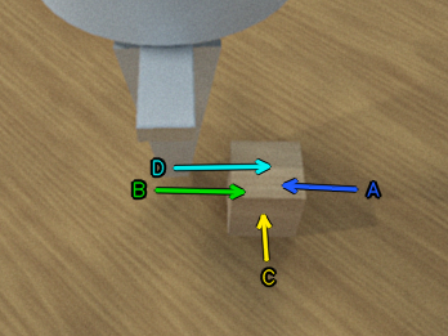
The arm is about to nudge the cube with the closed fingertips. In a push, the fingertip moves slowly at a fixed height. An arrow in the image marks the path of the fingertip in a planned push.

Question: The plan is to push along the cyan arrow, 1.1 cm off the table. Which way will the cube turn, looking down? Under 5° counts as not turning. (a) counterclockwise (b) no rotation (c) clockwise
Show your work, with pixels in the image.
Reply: The push goes from (175, 168) to (267, 166).
In the image, it goes mostly right.
The center of mass is at (263, 189). Projected to the push's height, it's at (262, 194).
The push's line passes above the center of mass.
Pushing right, above the center of mass, turns it clockwise.
Answer: c
